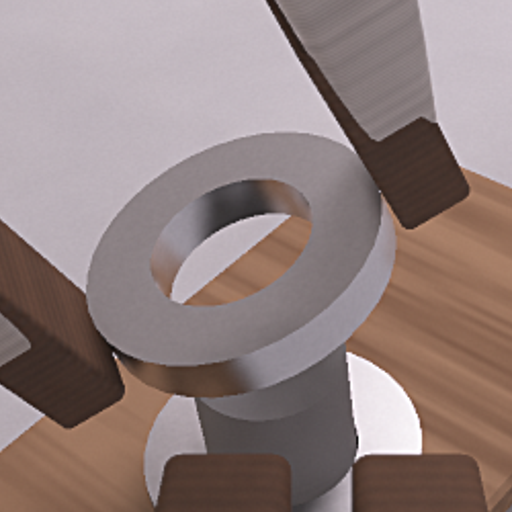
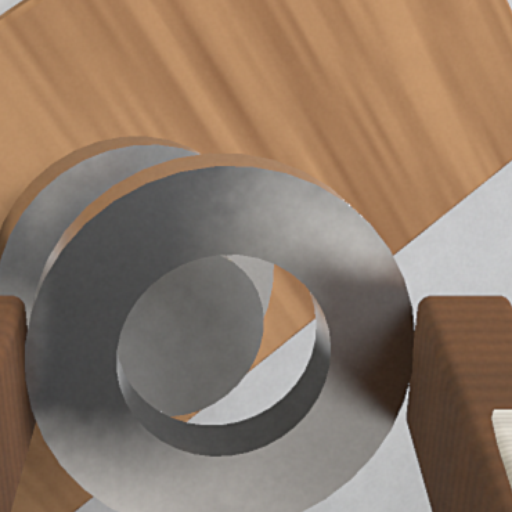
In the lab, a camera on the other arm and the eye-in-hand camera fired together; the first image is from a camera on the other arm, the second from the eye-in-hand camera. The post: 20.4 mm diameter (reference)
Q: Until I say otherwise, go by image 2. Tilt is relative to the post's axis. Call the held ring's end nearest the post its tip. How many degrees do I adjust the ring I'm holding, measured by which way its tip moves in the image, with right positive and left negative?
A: -13°
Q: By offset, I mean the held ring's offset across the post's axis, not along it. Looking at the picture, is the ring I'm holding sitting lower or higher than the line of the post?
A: higher
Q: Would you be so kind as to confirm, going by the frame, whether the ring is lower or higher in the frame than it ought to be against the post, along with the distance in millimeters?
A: Higher, 4.6 mm
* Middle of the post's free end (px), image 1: (267, 359)
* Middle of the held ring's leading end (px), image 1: (249, 274)
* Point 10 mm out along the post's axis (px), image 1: (257, 303)
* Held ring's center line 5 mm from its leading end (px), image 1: (234, 247)
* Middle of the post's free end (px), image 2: (182, 334)
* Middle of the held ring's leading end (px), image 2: (217, 332)
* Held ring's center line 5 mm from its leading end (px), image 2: (223, 352)
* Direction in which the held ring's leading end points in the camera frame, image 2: [-0.13, -0.21, 0.97]
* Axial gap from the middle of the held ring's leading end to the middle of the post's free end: 10.7 mm
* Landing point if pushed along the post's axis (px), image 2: (184, 297)
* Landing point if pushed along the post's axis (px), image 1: (259, 334)
